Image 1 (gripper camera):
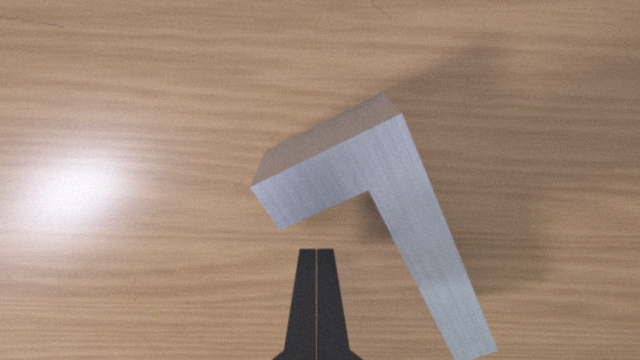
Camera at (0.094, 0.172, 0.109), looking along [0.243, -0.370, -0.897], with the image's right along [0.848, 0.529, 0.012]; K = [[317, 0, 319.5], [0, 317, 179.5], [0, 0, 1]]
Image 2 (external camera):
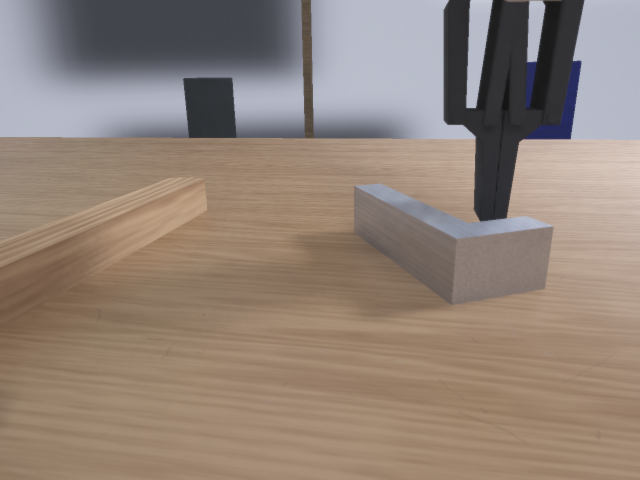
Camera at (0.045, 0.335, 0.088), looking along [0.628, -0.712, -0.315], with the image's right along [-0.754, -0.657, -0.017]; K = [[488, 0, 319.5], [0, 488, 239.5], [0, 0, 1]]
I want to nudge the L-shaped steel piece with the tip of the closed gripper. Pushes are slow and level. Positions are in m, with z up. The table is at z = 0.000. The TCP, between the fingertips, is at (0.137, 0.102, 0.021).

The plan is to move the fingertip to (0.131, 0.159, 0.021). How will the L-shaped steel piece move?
It slides, and turns clockwise by about 30° (seen from above).

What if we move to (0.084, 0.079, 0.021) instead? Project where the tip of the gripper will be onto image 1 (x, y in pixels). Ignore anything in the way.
(151, 257)

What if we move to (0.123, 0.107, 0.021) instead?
(288, 249)

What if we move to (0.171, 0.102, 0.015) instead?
(389, 297)
